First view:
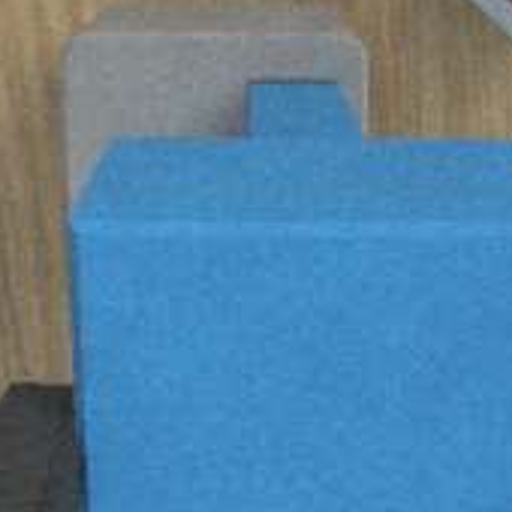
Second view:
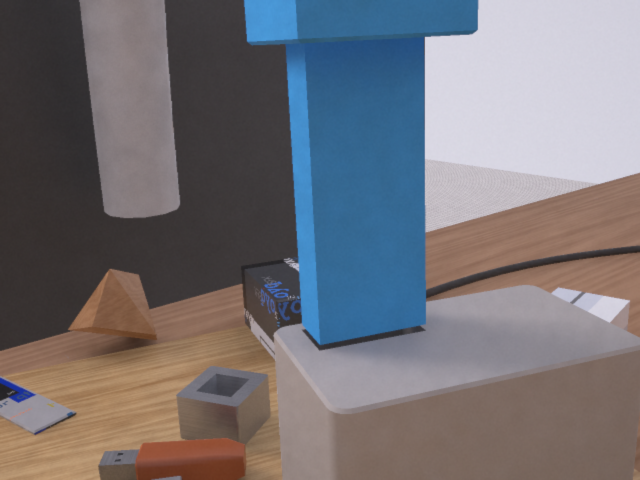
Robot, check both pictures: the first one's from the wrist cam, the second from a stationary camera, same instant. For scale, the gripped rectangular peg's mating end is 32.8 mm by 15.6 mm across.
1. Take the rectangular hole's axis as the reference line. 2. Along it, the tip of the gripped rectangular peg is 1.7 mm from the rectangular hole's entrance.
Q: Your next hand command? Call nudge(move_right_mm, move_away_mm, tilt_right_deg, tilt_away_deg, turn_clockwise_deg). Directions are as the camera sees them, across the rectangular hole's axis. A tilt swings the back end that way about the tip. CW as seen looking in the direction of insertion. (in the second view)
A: nudge(-0.1, -0.1, 1, 0, 0)
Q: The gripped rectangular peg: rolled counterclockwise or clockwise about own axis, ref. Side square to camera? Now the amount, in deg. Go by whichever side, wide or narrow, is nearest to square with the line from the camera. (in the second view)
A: 22.4° counterclockwise
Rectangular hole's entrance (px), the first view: [291, 170]
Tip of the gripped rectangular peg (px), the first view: [292, 173]
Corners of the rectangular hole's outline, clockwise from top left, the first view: [248, 79], [338, 79], [333, 258], [246, 258]
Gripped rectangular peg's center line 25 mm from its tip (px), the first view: [298, 209]
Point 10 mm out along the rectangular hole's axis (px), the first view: [294, 184]
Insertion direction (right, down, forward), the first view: [0.03, -0.20, 0.98]
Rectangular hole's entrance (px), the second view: [363, 330]
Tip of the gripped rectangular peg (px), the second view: [363, 324]
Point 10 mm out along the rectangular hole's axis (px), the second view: [362, 298]
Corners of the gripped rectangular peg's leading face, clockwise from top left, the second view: [302, 324], [402, 306], [426, 324], [320, 344]
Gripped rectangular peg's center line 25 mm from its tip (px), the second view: [360, 243]
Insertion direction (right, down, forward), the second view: [0.04, 0.96, 0.28]
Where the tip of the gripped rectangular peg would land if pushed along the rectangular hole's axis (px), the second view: [363, 330]
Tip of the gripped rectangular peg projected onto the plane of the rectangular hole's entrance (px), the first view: [292, 171]
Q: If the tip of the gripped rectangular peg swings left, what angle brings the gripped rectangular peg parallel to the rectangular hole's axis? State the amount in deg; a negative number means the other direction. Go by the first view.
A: -0.2
